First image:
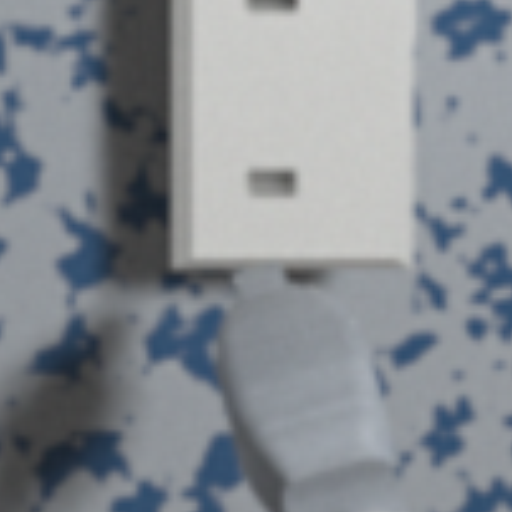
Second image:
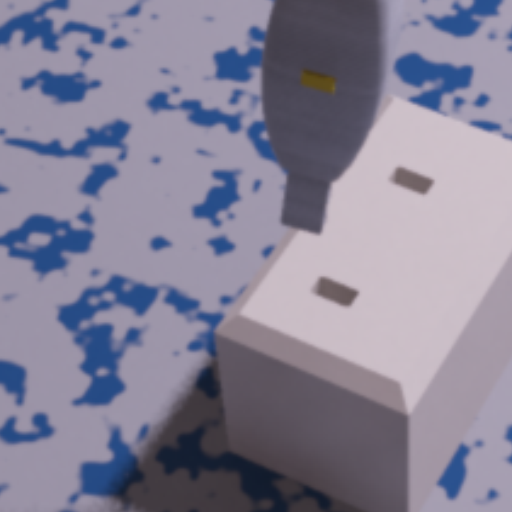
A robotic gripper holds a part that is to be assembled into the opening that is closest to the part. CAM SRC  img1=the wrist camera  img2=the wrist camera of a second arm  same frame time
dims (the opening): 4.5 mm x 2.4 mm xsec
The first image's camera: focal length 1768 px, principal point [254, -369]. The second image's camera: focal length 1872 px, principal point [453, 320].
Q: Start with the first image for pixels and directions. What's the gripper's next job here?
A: Tilt the part's tail end 7.5 degrees left and 3.7 degrees away from the camera, pivoting on its leading end. Twist it 13.7 degrees clockwise, as seen from its tail end. Move the part 1.3 mm right and 2.9 mm toward the camera. Then slide it straight in.
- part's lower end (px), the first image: [257, 277]
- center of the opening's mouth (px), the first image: [272, 183]
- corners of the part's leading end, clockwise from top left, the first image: [230, 273], [278, 259], [284, 282], [236, 296]
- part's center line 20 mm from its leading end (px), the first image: [295, 381]
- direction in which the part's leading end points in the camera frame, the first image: [-0.13, 0.00, 0.99]
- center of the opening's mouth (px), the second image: [334, 291]
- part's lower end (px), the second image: [303, 222]
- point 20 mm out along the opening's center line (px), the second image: [328, 153]
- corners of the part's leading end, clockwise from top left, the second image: [284, 209], [326, 221], [321, 236], [279, 224]
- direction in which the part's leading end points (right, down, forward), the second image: [-0.17, 0.60, 0.79]
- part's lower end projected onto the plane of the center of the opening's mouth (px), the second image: [308, 307]
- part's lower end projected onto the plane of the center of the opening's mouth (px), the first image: [257, 215]
